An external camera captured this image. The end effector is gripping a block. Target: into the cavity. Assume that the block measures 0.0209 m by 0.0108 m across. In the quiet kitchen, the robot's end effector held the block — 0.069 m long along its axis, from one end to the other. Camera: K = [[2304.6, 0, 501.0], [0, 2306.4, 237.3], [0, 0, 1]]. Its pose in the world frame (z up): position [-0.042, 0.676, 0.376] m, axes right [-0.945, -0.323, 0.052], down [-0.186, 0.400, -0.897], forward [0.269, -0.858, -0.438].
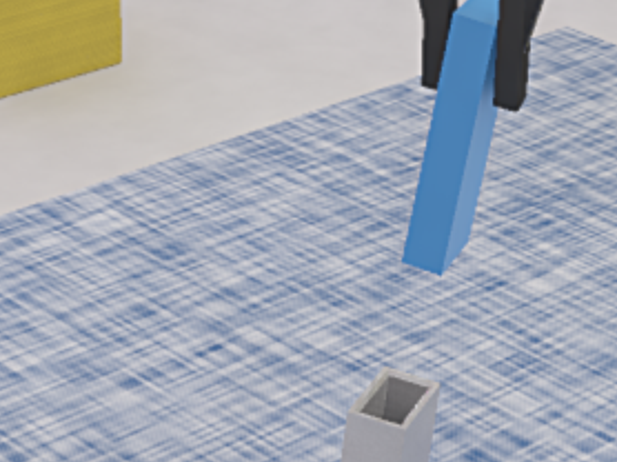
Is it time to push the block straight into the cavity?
Not yet. Tilt the block's tail end 3° to the left, pivoting on its tip. Shift the block 5 mm to the left and 1 mm away from the viewer. Then guide it straight in.
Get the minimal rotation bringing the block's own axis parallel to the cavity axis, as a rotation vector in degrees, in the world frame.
[0, 3, 0]
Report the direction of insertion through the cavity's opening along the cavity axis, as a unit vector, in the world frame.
[0.10, 0.00, -1.00]
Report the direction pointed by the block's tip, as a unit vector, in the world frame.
[0.16, -0.01, -0.99]
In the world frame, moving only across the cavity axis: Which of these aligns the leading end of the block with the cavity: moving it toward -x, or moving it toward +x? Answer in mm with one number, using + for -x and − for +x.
-5
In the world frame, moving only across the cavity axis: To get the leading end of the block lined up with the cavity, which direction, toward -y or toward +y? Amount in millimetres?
1 mm +y
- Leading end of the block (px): (435, 252)
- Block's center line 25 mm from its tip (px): (453, 166)
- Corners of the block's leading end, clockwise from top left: (429, 228), (468, 241), (441, 276), (401, 262)
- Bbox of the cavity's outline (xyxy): [359, 372, 429, 422]
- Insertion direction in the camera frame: [-0.14, 0.87, 0.46]
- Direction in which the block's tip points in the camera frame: [-0.20, 0.85, 0.48]
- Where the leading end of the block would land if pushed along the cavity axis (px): (412, 401)
